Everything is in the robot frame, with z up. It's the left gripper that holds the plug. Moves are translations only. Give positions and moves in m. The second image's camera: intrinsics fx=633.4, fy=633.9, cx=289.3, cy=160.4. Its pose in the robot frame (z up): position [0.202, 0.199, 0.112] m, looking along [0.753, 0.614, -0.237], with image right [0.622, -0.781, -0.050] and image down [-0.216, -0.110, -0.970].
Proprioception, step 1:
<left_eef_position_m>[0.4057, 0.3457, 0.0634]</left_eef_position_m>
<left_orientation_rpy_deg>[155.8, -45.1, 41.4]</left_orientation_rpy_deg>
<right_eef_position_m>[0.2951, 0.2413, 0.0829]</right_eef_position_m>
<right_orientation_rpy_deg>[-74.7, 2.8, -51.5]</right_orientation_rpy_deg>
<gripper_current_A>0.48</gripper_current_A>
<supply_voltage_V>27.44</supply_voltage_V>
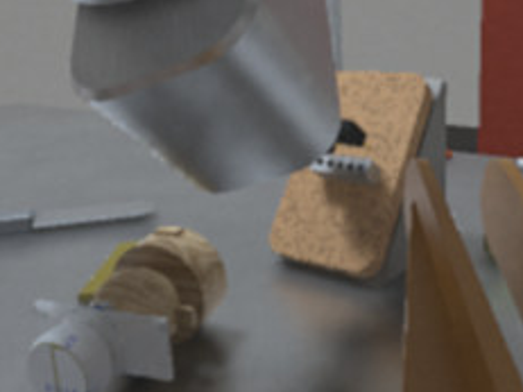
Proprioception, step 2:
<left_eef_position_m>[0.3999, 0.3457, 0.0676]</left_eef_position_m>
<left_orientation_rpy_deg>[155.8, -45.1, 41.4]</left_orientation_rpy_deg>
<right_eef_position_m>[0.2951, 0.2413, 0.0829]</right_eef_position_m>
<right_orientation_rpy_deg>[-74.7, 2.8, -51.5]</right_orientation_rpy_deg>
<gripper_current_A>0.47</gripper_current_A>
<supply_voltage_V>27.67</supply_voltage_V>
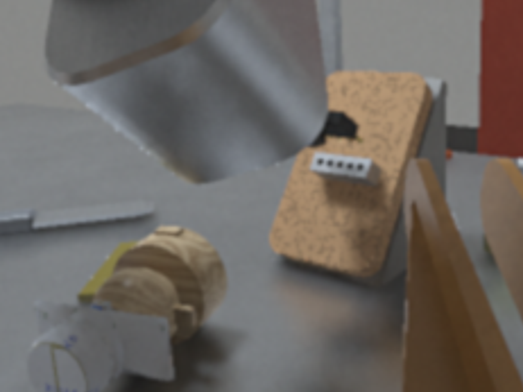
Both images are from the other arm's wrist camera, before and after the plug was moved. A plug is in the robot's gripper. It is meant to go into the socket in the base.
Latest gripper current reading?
0.47 A
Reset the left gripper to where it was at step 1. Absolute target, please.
[0.4057, 0.3457, 0.0634]
